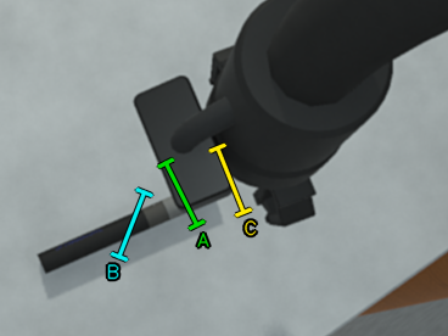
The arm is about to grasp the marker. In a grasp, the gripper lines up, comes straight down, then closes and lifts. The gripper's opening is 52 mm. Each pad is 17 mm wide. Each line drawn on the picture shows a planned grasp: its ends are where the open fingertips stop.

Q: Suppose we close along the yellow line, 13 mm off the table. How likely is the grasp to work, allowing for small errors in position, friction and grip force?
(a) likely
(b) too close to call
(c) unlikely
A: c
